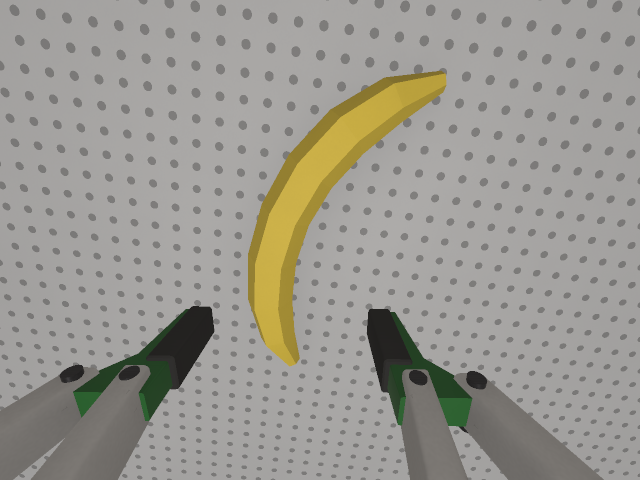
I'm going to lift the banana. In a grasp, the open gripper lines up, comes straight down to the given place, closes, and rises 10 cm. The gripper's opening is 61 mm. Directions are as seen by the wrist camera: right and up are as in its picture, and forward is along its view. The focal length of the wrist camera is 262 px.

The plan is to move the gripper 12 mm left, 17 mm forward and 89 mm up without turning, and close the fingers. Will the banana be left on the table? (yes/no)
yes

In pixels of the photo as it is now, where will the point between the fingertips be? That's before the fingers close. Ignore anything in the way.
(269, 116)
